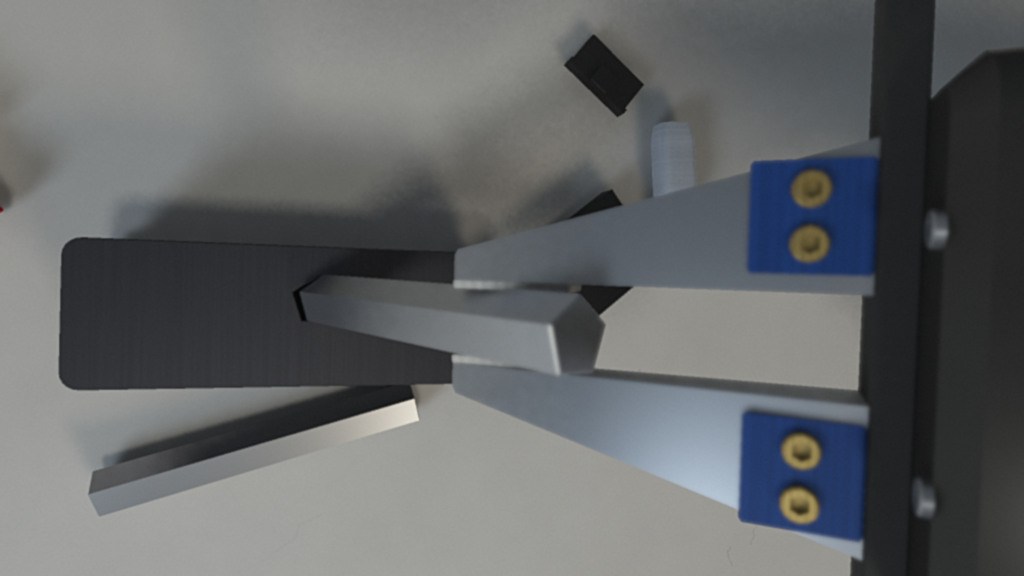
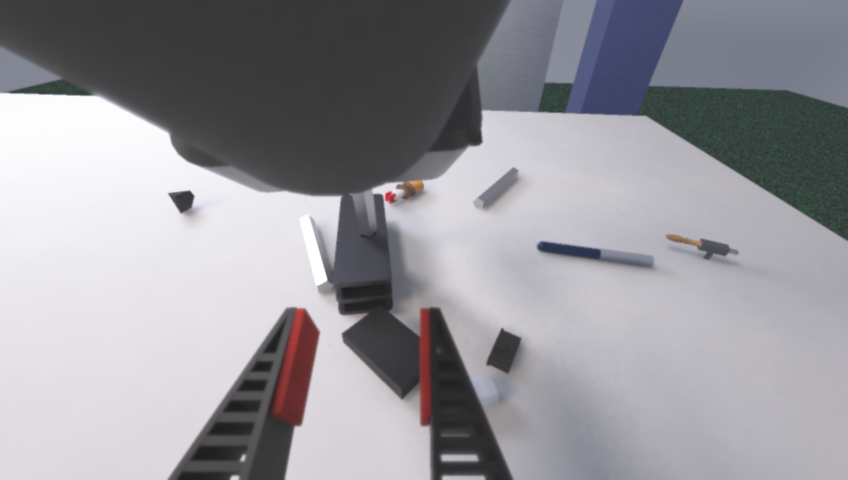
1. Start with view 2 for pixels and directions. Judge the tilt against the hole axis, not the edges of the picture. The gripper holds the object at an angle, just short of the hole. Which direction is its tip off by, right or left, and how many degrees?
Right, 2 degrees
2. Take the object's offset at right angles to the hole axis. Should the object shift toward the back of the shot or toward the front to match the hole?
Toward the back
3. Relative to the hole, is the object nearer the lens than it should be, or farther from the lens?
Nearer
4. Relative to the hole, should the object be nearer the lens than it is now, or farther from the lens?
Farther
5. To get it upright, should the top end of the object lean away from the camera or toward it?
away
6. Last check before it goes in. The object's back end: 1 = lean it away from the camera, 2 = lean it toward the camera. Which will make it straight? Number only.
1
